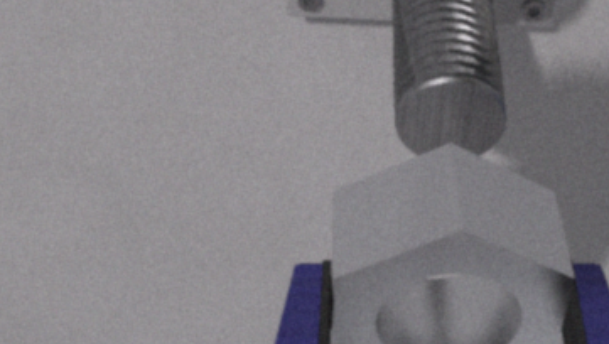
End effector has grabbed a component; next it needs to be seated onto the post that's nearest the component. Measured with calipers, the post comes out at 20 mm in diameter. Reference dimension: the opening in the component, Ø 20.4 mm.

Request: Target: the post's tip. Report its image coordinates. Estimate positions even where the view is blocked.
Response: (451, 123)

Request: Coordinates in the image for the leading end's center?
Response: (438, 234)

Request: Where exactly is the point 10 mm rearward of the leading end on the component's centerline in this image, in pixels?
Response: (444, 284)

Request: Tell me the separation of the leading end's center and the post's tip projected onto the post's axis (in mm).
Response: 28

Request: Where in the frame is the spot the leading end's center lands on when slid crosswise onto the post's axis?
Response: (460, 244)

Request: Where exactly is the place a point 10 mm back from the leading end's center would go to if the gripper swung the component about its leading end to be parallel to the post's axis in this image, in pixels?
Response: (441, 284)

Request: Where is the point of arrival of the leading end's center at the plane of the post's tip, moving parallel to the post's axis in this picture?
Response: (432, 113)

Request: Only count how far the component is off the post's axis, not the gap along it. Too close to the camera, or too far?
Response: Too close.

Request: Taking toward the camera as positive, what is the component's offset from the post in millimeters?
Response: 3 mm

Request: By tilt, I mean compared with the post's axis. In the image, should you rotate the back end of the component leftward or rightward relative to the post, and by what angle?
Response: Leftward, 2°

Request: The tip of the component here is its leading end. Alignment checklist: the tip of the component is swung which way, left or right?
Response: left
